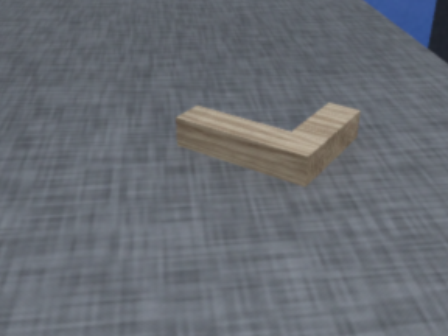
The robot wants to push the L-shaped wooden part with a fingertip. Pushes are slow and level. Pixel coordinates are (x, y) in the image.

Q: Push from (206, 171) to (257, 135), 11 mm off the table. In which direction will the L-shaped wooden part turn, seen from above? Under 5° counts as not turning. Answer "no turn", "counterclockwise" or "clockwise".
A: clockwise
